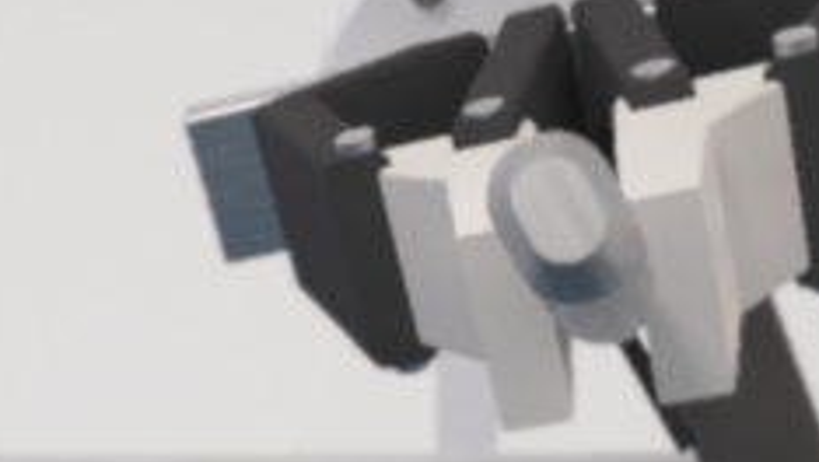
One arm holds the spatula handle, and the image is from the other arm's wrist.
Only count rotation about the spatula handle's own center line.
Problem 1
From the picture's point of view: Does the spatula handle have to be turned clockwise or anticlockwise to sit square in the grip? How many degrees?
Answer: 19.1 deg clockwise
